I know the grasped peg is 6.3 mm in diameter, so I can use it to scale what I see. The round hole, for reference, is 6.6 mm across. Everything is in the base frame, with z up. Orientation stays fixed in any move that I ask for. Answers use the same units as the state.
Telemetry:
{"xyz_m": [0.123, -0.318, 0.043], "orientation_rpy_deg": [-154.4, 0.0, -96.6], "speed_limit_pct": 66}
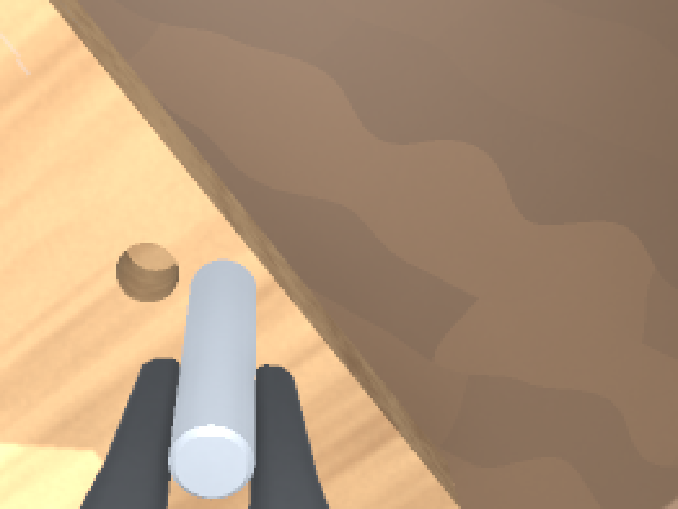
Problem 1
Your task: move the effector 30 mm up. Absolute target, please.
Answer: [0.123, -0.318, 0.073]
